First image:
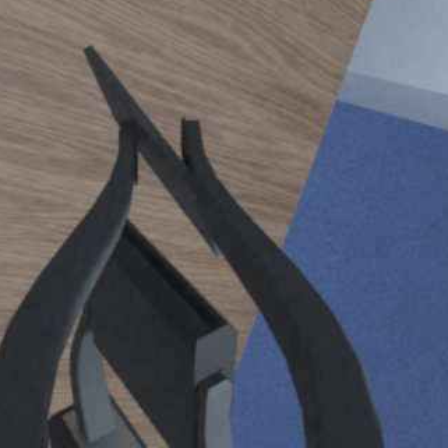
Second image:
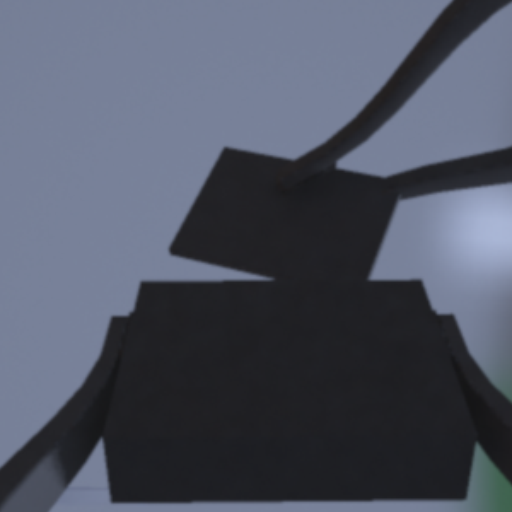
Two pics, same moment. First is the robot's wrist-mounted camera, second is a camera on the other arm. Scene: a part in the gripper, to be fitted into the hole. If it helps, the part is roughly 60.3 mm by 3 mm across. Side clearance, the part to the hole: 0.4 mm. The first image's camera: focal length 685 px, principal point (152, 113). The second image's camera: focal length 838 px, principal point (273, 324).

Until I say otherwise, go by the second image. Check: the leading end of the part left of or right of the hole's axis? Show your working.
Leading end at (262, 274), hole at (283, 311)
Gap along the axis ≈ 30.7 mm
Pushed straight in, it lands at (263, 329)
Its miss has a component of 21.2 px left
Scale that way ≈ 3.88 px/mm
Offset = 21.2 / 3.88 = 5.5 mm
Final answer: Left
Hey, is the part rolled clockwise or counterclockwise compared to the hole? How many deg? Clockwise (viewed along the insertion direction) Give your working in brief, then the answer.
Across its leading end, its midline runs from (168, 252) to (362, 297)
Matched to the hole, that would run from (168, 250) to (362, 299)
So it's rolled about 2° clockwise
Final answer: Clockwise, 2 deg
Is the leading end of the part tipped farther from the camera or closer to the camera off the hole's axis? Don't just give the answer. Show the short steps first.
Leading end at (262, 274)
30 mm back along its center line: (296, 200)
If it were straight, that would be at (261, 230)
The difference has a component of 35.2 px closer to the camera
At about 2.93 px/mm, that's 35.2 / 2.93 = 12.0 mm
Its rear end leans asin(12.0 / 30) = 24° that way, so its leading end points farther from the camera
Final answer: Farther
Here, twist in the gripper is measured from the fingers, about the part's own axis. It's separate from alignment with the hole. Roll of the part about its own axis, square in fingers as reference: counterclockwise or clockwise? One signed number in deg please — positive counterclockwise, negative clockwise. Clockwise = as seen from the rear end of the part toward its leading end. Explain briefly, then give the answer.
Across its leading end, its midline runs from (168, 252) to (362, 297)
Square in the fingers, that would run from (192, 288) to (344, 257)
So it's rolled about 32° counterclockwise
Final answer: 32
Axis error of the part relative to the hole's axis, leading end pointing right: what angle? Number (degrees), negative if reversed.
-22
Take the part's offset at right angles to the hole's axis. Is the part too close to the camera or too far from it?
Too far
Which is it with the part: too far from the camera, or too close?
Too far from the camera, 5.2 mm.
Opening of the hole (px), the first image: (161, 268)
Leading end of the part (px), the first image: (166, 182)
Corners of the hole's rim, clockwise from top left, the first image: (111, 222), (120, 219), (221, 323), (211, 329)
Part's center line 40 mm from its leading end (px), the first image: (146, 127)
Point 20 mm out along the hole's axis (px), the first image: (161, 222)
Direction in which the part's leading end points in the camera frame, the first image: [0.16, 0.46, 0.87]
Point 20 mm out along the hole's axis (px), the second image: (281, 274)
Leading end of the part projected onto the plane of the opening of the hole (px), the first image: (166, 253)
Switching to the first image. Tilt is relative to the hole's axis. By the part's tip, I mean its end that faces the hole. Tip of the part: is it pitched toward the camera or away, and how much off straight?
Away, 32°
